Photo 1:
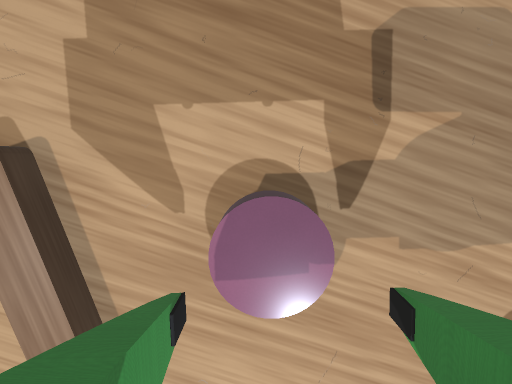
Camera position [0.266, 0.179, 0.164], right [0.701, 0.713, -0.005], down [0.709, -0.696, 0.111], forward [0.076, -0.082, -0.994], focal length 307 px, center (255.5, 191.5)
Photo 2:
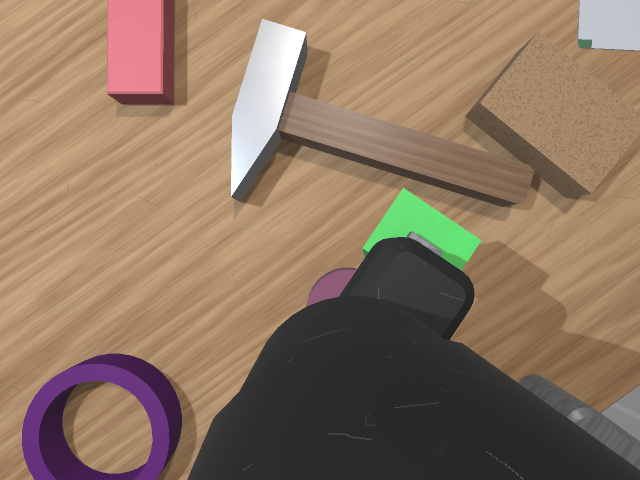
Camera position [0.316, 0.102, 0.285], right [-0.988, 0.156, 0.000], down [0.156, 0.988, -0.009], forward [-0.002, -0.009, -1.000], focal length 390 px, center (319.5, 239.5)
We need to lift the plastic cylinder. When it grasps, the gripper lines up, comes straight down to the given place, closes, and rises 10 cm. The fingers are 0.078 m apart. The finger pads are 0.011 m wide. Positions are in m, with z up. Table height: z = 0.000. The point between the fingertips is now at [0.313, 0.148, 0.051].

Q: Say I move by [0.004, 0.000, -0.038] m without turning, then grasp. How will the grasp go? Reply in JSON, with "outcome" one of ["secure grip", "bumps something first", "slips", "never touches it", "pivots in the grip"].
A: {"outcome": "secure grip"}

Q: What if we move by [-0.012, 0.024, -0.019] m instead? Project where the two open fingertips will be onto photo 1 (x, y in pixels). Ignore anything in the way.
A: [214, 230] and [392, 225]
